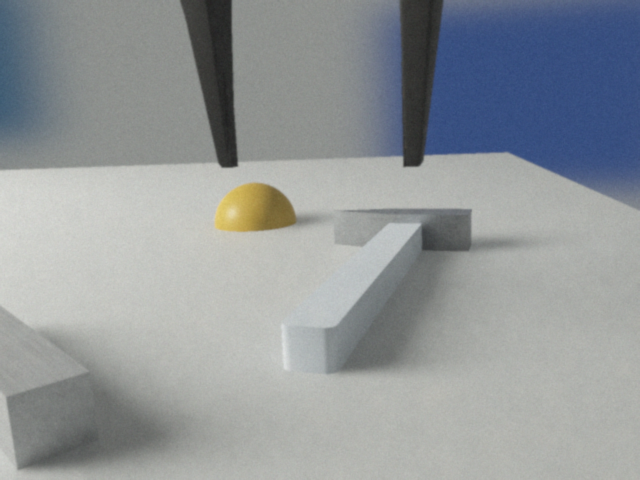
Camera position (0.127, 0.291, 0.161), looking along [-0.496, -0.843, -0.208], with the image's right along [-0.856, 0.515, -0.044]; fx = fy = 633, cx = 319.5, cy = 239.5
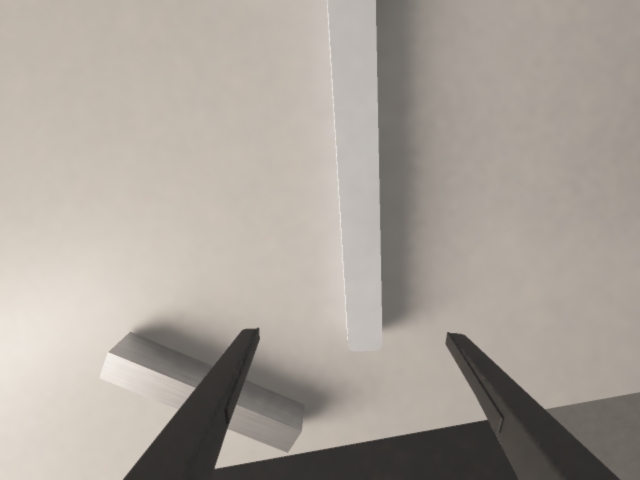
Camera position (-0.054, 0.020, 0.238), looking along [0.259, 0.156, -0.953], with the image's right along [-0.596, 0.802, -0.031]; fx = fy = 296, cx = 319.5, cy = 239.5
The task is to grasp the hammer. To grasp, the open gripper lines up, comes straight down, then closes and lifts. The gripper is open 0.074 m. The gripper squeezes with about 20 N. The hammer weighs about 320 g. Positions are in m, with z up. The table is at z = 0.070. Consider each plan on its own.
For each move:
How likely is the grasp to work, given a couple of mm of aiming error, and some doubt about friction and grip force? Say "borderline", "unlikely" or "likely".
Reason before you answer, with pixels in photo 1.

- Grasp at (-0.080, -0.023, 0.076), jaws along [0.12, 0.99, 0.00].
Open fingertips: (326, 236) and (382, 258)
Their height above the table: 0.006 m
Way in: a finger hits the hammer at (377, 241).
Answer: unlikely

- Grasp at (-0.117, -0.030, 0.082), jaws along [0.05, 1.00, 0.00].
Open fingertips: (362, 220) and (429, 237)
Their height above the table: 0.012 m
Way in: clear.
The fingers overlap it by 0.011 m from their tips.
They meet a corner or a slope.
That's too steep for friction to hold.
Answer: unlikely
